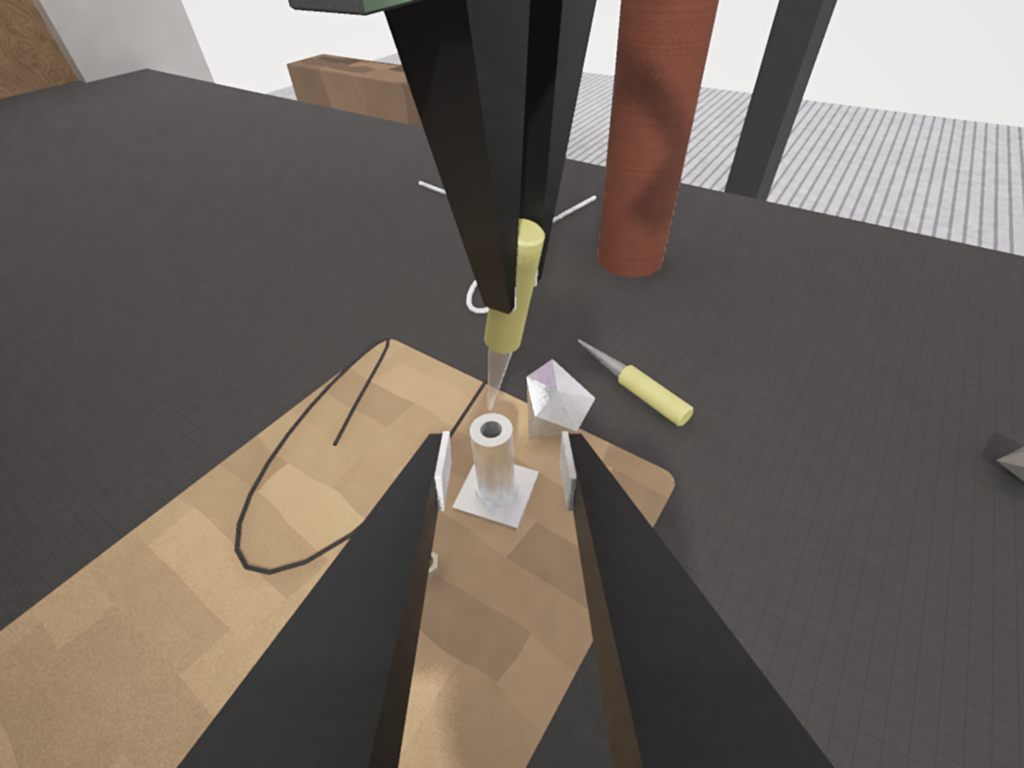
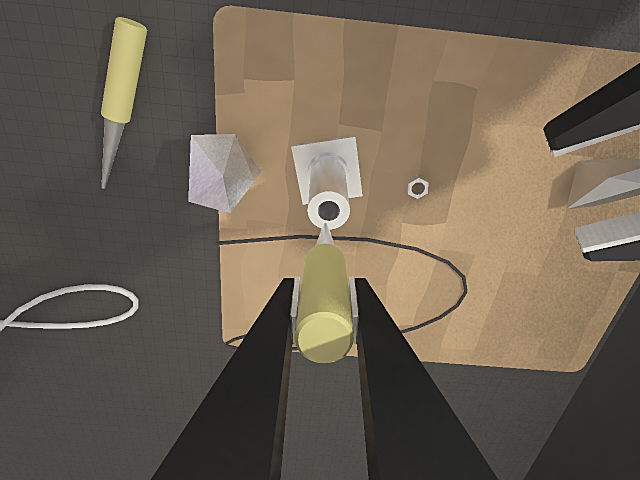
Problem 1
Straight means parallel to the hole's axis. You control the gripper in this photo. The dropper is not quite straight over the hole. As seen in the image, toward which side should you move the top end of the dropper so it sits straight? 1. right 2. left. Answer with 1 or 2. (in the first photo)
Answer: 2
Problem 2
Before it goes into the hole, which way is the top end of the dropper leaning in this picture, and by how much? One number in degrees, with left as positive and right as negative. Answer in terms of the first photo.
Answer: -9°
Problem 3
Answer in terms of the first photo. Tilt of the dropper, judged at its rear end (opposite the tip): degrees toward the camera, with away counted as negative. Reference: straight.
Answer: 6°
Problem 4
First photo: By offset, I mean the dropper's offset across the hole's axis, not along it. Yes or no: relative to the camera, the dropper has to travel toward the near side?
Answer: Yes
